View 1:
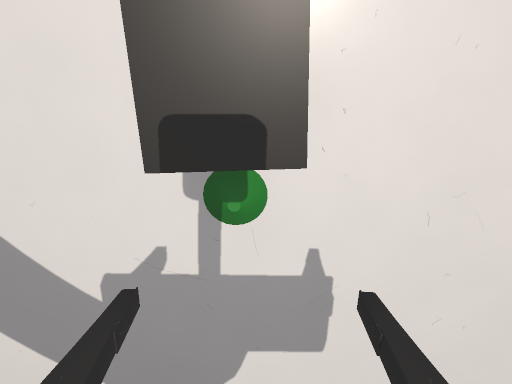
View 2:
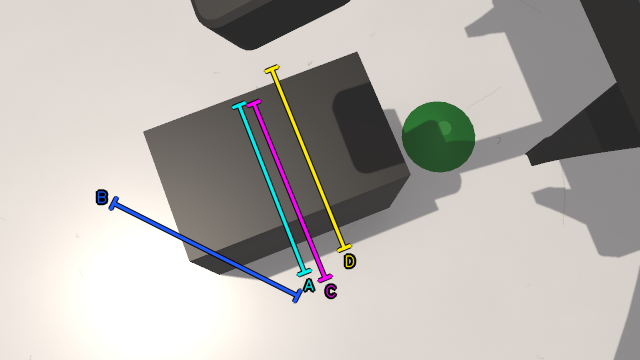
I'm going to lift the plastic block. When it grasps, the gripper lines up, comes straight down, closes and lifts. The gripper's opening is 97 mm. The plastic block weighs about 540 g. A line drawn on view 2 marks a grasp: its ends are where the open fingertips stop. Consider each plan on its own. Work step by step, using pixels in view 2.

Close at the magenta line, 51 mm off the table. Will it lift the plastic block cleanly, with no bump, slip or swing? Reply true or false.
Open fingertips: (253, 103) and (325, 278)
Way in: clear.
The fingers overlap it by 41 mm from their tips.
Width at the pads: 62 mm
Once gripped, the pads press on it head-on.
Weight: about 540 g
Center of mass: (281, 174), 2 mm horizontally from the middle of where it's gripped
The pads can hold that.
Answer: true

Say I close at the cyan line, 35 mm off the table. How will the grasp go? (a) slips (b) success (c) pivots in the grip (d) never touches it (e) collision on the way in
Open fingertips: (239, 105) and (304, 272)
Way in: clear.
The fingers overlap it by 57 mm from their tips.
Width at the pads: 62 mm
Once gripped, the pads press on it head-on.
Weight: about 540 g
Center of mass: (281, 174), 8 mm horizontally from the middle of where it's gripped
The pads can hold that.
Answer: b
